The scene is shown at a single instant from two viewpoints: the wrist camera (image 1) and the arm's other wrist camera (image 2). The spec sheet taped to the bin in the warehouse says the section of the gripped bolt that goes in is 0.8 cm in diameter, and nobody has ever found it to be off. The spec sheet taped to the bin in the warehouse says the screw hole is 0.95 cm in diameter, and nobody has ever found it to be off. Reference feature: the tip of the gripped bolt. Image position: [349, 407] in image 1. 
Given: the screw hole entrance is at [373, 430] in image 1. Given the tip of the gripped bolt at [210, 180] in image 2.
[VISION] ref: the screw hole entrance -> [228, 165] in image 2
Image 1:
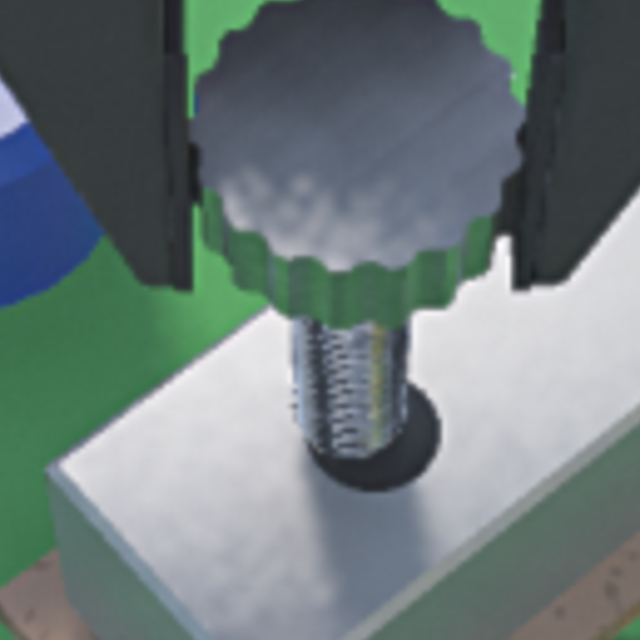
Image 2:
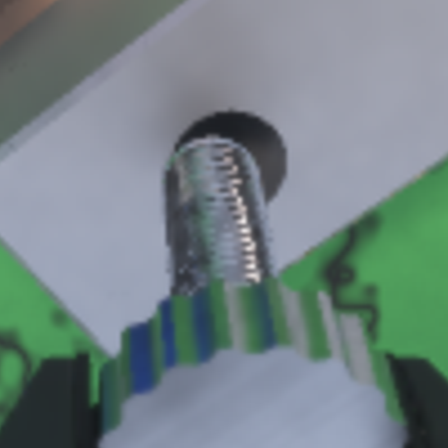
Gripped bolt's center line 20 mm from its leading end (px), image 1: [352, 276]
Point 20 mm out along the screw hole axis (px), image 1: [381, 295]
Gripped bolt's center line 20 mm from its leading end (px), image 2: [228, 311]
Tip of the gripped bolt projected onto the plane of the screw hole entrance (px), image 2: [207, 163]
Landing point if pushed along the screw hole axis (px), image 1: [348, 428]
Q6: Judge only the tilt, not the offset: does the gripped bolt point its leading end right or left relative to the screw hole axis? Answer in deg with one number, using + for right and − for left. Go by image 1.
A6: 0
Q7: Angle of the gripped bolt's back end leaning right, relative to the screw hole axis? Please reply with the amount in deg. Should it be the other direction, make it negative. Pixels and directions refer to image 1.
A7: 0
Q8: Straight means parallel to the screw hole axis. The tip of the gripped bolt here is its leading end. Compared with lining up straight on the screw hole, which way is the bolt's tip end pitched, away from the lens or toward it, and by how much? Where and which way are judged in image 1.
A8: Away from the lens, 2°
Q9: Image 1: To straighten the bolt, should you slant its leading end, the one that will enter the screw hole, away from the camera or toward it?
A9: toward
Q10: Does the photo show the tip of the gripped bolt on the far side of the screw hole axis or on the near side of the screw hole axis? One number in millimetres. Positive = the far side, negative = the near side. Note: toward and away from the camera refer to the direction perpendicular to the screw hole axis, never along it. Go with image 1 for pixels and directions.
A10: 0.1
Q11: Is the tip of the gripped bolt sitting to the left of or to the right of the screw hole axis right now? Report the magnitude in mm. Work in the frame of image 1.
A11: 1.8 mm left
